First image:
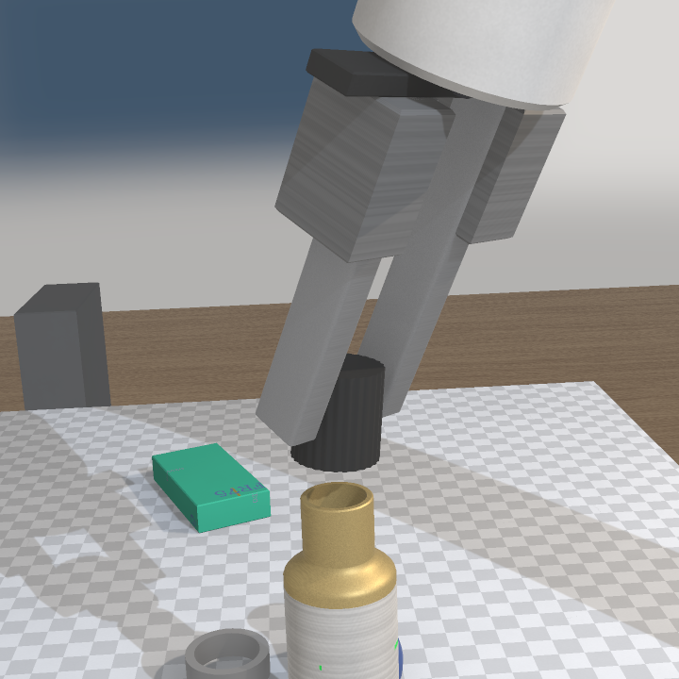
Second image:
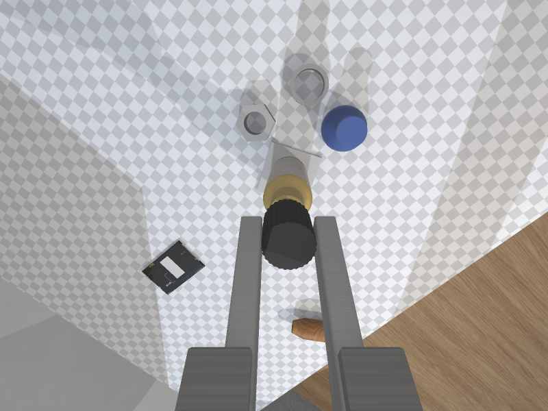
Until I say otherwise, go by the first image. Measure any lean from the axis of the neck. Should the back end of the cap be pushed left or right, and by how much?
Left, 5°
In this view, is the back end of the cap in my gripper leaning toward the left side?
No
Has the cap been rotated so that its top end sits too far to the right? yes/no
yes
